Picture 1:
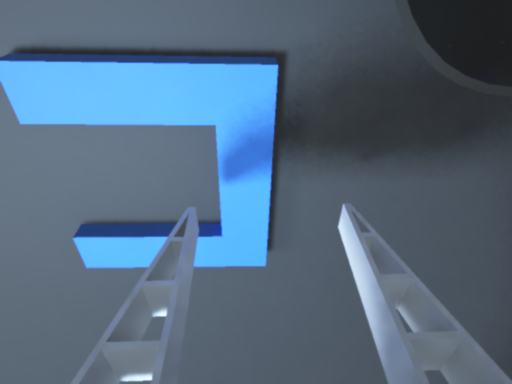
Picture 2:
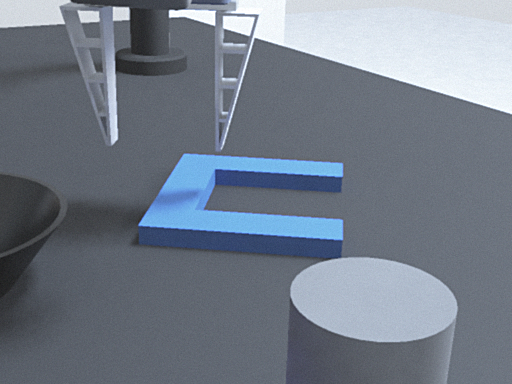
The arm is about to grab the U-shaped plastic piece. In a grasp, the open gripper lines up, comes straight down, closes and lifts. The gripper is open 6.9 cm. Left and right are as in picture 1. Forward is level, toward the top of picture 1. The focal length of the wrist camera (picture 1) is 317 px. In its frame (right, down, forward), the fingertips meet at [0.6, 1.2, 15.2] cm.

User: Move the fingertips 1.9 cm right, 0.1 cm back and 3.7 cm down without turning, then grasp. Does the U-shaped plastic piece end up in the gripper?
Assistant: No

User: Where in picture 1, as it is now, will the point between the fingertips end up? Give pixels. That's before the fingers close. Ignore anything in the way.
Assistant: [297, 175]

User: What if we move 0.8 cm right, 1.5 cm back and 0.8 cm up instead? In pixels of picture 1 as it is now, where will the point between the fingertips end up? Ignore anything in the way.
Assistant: [286, 250]

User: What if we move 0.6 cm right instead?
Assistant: [282, 217]

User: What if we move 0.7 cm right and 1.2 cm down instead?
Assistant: [282, 201]

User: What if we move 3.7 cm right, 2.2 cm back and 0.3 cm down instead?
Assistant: [338, 243]

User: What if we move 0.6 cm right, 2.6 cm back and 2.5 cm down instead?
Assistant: [275, 222]

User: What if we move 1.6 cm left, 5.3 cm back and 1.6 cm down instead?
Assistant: [239, 264]

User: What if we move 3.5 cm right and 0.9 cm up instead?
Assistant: [345, 228]
